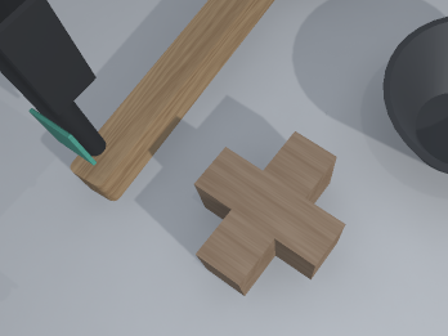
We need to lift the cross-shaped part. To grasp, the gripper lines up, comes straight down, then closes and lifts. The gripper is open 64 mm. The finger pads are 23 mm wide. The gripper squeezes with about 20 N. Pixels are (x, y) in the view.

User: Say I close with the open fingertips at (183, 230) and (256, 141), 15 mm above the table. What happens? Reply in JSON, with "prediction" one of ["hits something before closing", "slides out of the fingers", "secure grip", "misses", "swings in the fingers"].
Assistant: {"prediction": "secure grip"}
